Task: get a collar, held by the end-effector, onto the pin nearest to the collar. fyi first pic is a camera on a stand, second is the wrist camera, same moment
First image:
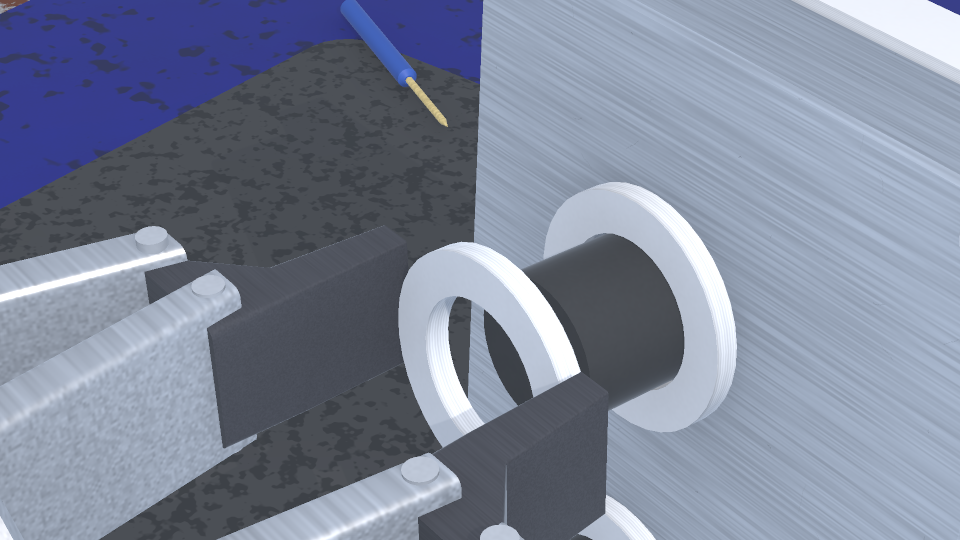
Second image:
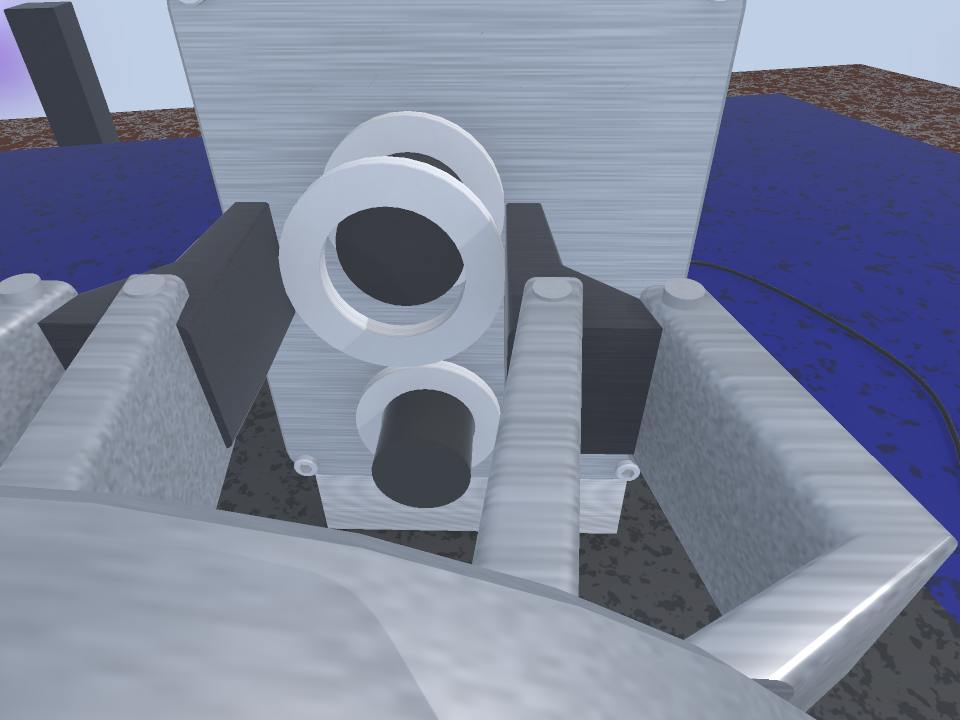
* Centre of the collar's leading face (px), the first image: (501, 368)
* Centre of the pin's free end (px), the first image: (535, 353)
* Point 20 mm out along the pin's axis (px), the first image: (422, 404)
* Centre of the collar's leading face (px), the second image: (396, 265)
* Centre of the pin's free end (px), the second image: (400, 249)
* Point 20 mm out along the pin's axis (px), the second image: (383, 306)
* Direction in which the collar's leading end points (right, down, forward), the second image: [0.03, -0.59, 0.81]
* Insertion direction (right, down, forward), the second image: [0.03, -0.59, 0.81]
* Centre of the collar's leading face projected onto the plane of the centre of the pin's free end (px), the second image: (400, 249)
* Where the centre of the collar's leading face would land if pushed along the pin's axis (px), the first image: (535, 353)
